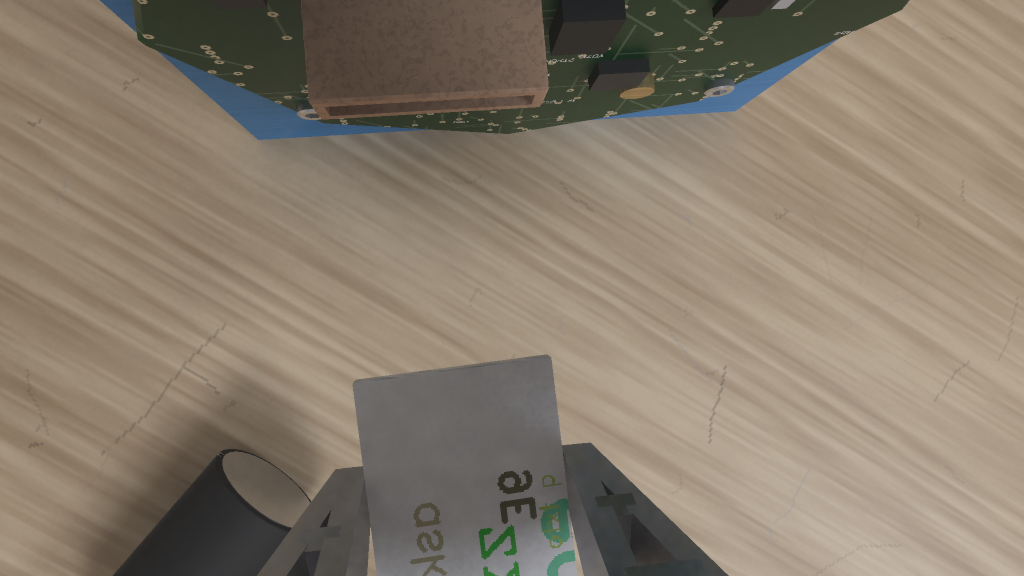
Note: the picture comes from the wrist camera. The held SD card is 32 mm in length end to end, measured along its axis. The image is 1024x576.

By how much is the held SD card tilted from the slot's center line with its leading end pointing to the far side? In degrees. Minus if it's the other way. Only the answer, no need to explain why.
-3
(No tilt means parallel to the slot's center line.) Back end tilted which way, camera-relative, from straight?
Away from the camera.
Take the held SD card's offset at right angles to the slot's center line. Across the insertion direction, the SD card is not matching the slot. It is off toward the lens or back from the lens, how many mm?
Toward the lens, 1 mm.
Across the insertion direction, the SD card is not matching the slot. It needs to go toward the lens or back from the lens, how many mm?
Back from the lens, 1 mm.
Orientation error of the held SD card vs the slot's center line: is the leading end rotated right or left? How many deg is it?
2 degrees left
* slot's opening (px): (431, 105)
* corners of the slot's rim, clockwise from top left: (324, 106), (535, 95), (531, 104), (330, 116)
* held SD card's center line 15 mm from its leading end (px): (467, 488)
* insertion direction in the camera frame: [-0.08, -1.00, 0.02]
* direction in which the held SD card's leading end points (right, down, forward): [-0.12, -0.99, -0.03]
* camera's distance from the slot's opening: 8.1 cm
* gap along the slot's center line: 32 mm
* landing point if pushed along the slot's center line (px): (431, 103)
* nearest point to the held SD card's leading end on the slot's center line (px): (453, 367)
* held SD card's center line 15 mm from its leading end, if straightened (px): (463, 491)
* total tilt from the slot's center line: 4 degrees
